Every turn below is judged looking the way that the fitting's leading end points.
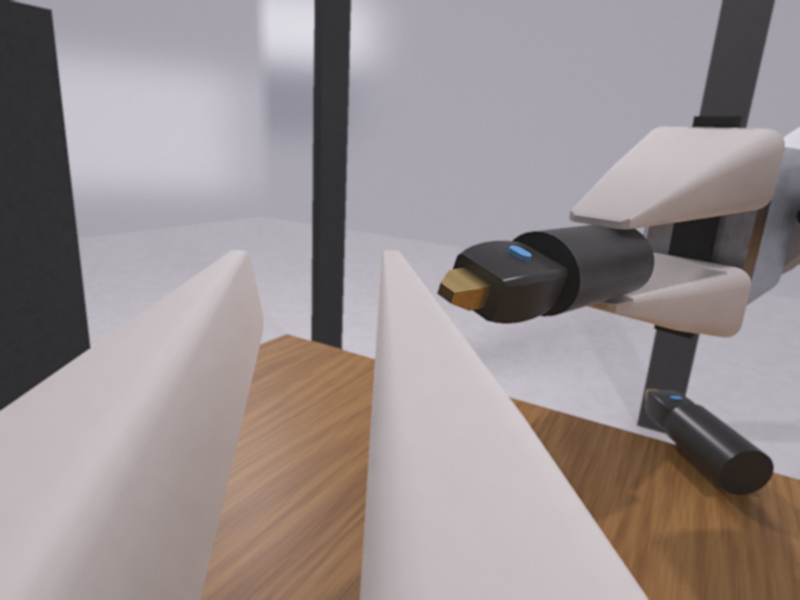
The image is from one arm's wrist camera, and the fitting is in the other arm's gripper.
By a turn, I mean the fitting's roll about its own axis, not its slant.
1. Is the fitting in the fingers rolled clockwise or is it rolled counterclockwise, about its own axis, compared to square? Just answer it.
counterclockwise
